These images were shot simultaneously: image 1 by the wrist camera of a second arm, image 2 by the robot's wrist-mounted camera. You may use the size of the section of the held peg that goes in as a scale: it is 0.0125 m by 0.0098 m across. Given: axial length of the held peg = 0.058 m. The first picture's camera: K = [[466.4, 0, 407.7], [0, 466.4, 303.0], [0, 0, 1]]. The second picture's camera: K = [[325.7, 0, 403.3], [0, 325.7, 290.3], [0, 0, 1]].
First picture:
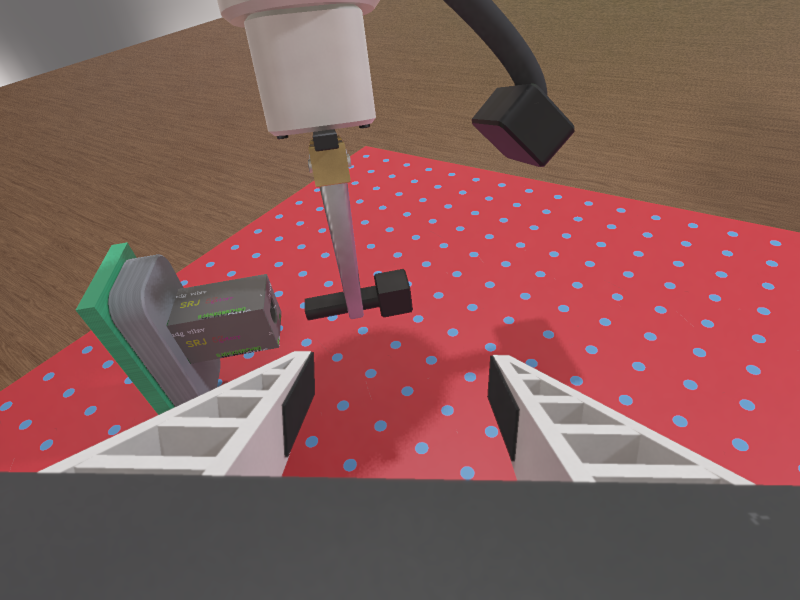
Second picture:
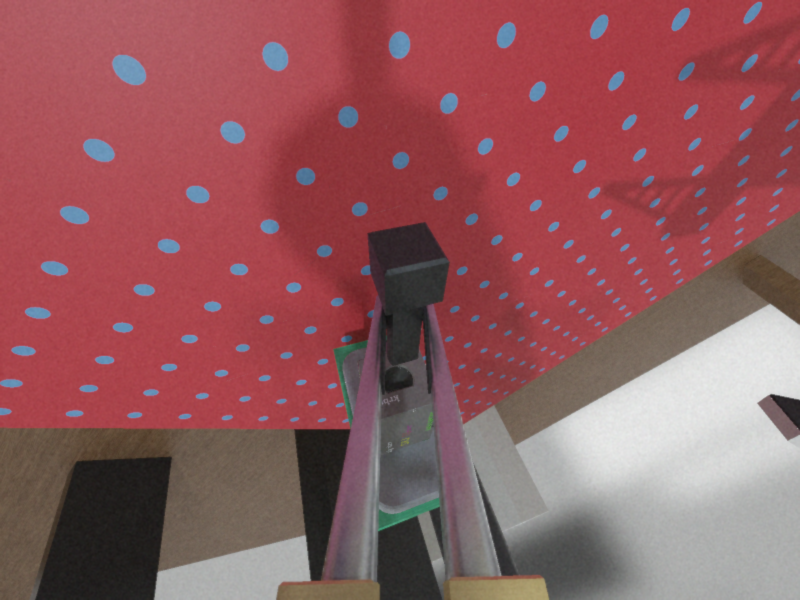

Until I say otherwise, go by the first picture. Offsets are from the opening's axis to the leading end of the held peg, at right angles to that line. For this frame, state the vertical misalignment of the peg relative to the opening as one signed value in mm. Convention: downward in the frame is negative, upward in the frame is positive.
-2.6 mm

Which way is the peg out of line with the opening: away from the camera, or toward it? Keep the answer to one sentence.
It is out of line toward the camera.

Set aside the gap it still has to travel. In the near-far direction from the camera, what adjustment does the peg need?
Move it farther from the camera.

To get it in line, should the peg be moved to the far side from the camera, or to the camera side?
To the far side from the camera, 0.8 mm.
